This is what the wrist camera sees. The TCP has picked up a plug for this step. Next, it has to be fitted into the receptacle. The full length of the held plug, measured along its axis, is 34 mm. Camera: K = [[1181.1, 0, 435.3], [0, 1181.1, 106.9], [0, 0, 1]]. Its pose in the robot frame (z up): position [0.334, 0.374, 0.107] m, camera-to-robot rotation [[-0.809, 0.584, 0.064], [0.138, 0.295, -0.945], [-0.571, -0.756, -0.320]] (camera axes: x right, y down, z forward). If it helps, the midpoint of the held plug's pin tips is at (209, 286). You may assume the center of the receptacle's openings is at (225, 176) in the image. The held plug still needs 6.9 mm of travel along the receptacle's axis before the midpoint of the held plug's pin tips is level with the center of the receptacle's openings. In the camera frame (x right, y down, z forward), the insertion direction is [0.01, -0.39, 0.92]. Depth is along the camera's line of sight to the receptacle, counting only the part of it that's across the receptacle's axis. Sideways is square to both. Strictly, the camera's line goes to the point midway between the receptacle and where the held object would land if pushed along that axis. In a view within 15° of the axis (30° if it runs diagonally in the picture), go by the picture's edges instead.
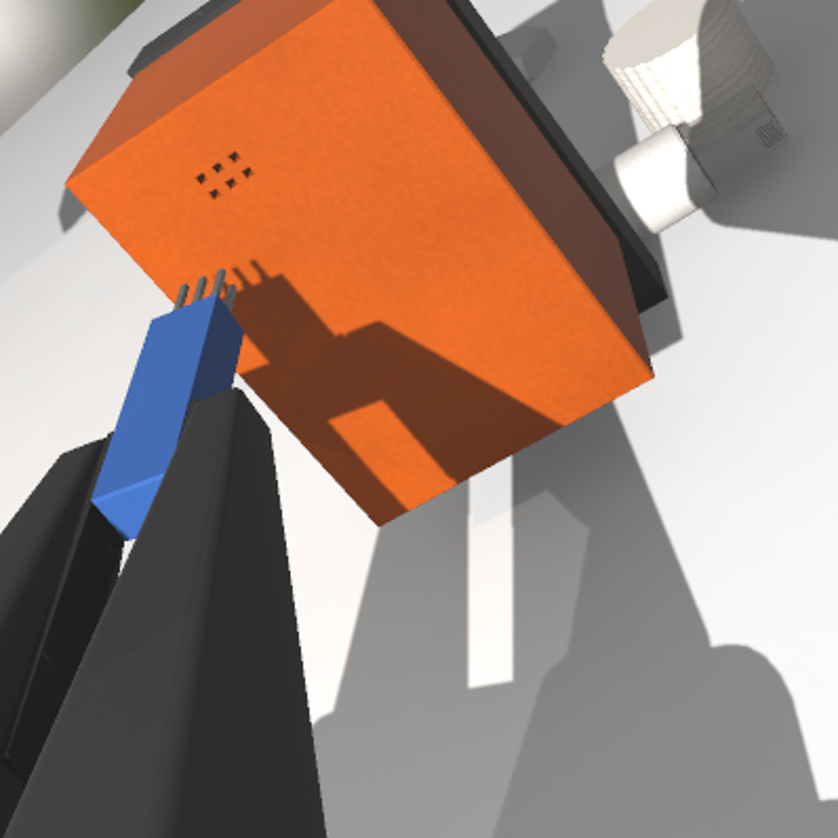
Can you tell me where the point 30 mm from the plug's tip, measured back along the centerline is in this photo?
(156, 474)
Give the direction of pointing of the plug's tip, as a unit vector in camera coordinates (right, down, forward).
[0.00, -0.47, 0.88]
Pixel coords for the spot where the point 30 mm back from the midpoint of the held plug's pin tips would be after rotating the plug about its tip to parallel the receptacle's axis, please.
(151, 453)
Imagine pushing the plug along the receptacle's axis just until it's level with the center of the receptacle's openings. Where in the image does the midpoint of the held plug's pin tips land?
(219, 256)
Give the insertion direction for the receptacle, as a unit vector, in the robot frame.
[-0.18, -0.98, 0.00]
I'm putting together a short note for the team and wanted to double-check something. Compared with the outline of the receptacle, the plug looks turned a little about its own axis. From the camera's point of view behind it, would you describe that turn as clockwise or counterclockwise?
Clockwise
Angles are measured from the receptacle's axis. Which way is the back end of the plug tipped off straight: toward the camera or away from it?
The back end is tipped away from the camera.
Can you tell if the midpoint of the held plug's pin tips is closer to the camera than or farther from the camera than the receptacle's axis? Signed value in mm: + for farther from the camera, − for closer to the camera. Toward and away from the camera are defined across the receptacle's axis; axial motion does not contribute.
11.0
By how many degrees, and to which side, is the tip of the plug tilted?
2° to the left
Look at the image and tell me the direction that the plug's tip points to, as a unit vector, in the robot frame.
[-0.22, -0.97, 0.08]
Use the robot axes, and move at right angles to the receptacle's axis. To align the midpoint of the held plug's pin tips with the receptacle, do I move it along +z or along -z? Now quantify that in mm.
+z, 8.3 mm
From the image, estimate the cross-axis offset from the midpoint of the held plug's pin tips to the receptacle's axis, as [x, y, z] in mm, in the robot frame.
[-7.5, 1.4, 8.3]
